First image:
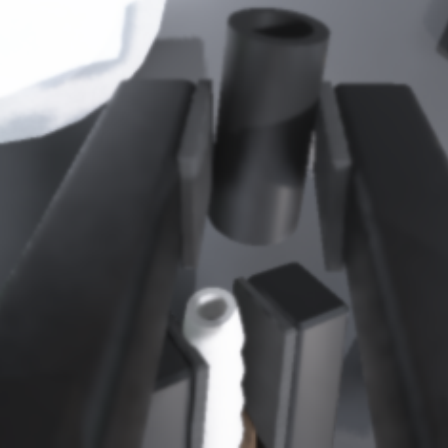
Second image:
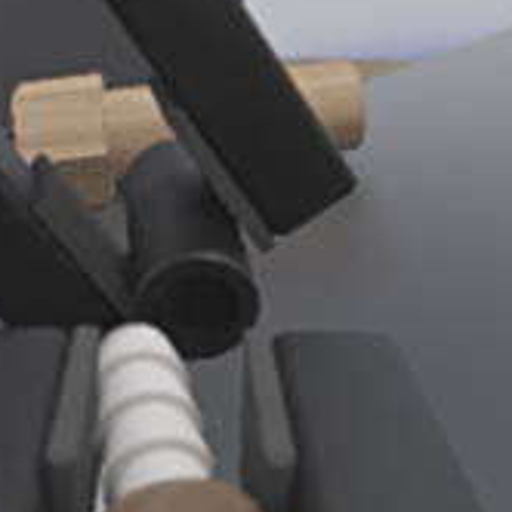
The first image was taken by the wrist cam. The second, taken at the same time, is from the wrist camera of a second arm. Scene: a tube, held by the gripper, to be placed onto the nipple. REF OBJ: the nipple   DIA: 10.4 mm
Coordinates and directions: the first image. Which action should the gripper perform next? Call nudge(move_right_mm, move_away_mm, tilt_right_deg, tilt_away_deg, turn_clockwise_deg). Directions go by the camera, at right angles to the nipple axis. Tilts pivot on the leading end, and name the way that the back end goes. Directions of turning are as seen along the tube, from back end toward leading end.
nudge(-6.9, -6.8, -6, 1, 0)

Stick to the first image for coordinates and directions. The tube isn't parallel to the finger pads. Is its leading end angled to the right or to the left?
left

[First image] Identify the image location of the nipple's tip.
(211, 307)

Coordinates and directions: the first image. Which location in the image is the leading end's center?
(252, 213)

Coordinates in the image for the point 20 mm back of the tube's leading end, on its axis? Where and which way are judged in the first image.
(267, 109)

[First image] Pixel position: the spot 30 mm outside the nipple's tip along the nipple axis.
(209, 146)

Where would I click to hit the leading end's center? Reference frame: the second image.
(196, 310)

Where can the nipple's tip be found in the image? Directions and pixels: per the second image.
(132, 358)

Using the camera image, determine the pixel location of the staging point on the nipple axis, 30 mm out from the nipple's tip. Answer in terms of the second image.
(105, 237)

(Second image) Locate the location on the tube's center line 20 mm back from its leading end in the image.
(182, 230)

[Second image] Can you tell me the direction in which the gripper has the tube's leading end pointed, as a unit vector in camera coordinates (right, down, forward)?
[0.08, 0.43, -0.90]

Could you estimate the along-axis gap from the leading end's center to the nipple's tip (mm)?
13

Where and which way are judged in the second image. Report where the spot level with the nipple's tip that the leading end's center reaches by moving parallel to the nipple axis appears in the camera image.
(218, 369)

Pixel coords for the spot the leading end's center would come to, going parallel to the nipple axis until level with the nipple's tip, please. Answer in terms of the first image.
(252, 274)

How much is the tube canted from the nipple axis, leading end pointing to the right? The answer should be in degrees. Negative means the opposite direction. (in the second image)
-6

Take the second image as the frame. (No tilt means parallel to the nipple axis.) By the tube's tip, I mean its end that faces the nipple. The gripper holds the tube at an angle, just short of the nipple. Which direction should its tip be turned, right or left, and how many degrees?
Right, 6 degrees

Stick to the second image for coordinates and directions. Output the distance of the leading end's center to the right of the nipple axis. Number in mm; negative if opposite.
9
